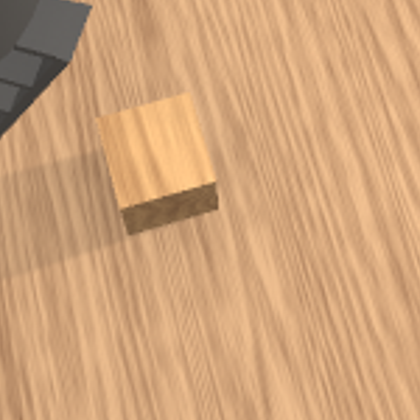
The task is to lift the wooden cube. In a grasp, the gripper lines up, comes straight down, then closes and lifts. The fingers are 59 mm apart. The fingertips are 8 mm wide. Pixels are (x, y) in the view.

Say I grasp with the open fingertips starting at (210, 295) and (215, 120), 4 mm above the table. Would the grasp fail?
Yes
